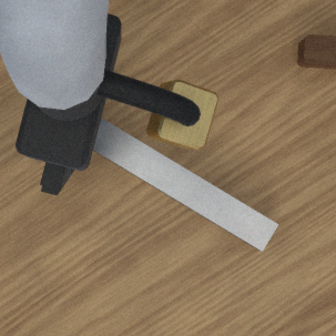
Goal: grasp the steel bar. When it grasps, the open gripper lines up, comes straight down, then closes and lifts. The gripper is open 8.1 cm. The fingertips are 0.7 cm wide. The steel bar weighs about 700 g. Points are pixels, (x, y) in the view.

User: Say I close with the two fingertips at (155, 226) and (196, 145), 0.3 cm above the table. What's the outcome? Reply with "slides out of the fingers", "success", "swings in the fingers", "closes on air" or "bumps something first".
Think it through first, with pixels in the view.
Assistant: Way in: clear.
The fingers overlap it by 1.4 cm from their tips.
Width at the pads: 2.7 cm
Once gripped, the pads press on it about 5° from head-on.
Weight: about 700 g
Center of mass: (174, 181), 0.3 cm horizontally from the middle of where it's gripped
The pads can hold that.
Answer: success
